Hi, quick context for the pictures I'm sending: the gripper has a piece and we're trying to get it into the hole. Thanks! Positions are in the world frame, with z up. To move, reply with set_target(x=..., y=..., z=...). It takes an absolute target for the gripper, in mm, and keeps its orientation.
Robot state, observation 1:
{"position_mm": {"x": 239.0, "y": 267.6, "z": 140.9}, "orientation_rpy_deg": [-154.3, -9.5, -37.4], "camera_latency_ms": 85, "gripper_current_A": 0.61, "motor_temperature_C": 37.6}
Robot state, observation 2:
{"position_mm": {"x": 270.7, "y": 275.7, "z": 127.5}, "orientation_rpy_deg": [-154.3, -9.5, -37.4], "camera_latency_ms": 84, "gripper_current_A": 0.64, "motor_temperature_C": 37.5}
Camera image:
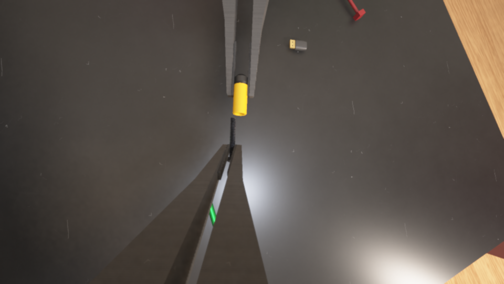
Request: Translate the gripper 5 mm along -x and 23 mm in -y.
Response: set_target(x=265.7, y=252.7, z=127.5)
